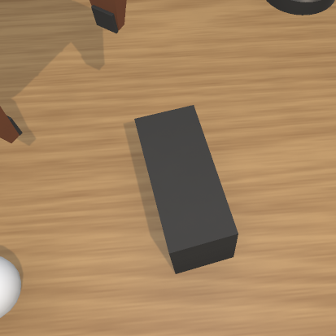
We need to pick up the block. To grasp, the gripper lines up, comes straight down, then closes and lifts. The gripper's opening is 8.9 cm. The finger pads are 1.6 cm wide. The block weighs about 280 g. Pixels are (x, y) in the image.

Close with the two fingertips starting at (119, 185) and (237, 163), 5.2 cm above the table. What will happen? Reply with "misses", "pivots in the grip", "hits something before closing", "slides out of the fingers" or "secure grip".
secure grip
